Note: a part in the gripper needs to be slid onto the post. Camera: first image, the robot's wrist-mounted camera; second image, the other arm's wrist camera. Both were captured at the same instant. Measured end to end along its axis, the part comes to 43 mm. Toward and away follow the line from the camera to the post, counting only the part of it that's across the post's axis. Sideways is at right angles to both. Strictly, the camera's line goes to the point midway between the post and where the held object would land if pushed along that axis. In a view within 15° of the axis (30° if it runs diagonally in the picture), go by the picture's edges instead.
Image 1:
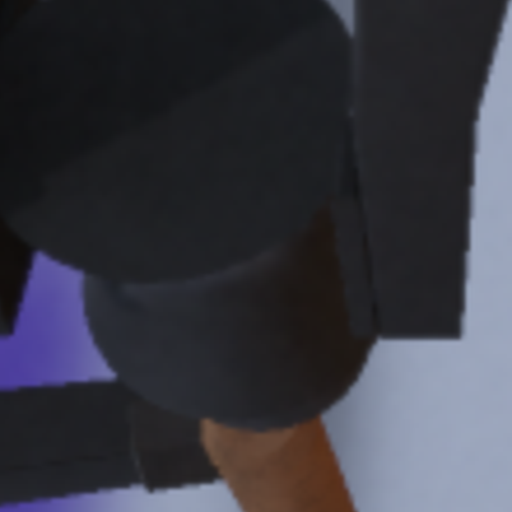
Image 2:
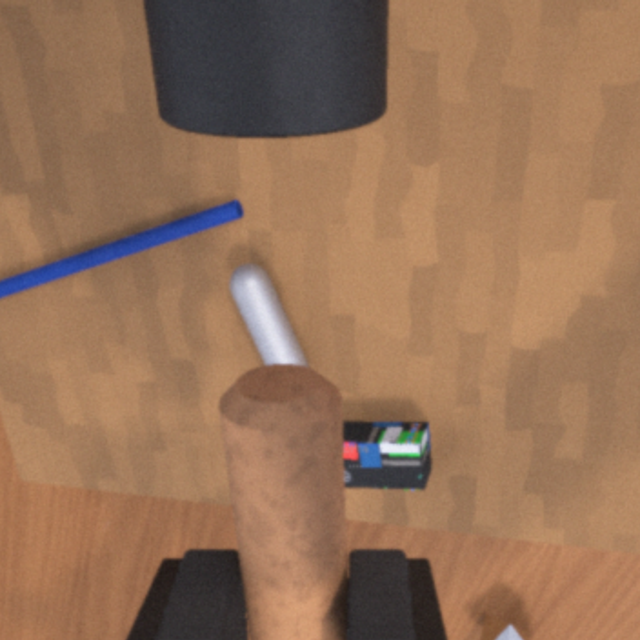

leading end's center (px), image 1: (268, 331)
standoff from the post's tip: 23.8 mm
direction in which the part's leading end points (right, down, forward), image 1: [0.00, 0.43, 0.90]
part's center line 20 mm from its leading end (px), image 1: (229, 241)
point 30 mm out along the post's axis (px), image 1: (202, 304)
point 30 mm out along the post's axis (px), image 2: (249, 39)
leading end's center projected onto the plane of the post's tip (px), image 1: (303, 417)

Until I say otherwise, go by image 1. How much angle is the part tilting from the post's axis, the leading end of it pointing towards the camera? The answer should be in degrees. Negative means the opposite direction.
-1

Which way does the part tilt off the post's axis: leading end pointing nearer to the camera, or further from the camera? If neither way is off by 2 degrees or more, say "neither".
neither
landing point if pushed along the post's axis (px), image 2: (291, 360)
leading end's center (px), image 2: (273, 112)
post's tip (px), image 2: (278, 382)
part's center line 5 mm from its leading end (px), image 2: (269, 47)
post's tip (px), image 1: (257, 417)
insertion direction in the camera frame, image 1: [0.00, 0.45, 0.90]

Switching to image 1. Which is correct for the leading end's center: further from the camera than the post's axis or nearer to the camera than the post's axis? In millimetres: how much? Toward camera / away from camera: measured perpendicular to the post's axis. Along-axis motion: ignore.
2.3 mm nearer

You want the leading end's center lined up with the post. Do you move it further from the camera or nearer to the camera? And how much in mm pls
2.3 mm further

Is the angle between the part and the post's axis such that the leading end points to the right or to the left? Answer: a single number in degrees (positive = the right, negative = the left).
1
